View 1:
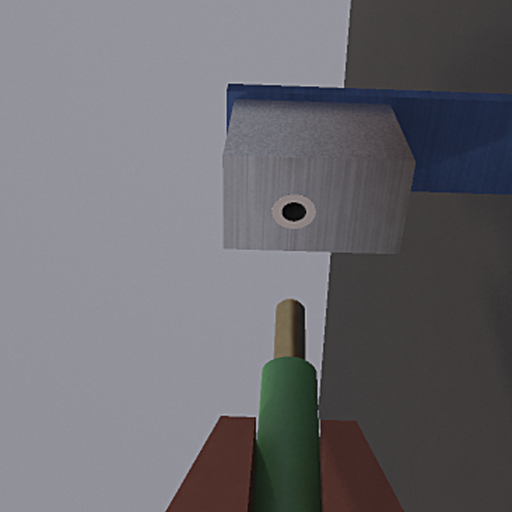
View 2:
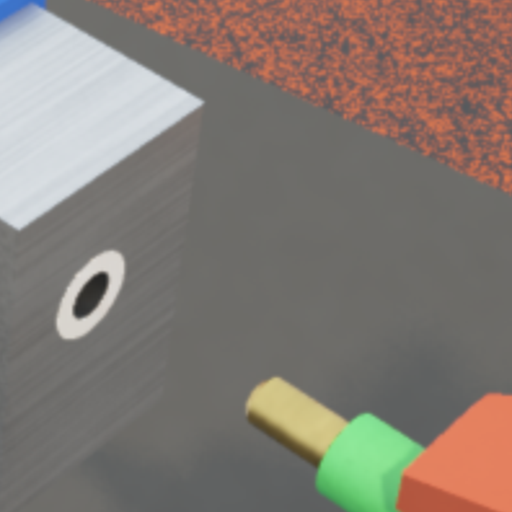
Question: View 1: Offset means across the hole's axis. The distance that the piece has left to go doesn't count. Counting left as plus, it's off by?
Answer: 1.2 mm
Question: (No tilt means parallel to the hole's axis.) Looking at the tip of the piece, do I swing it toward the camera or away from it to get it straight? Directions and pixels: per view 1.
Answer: Away
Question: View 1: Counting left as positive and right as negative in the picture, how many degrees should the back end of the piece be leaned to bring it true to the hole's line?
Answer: -2°
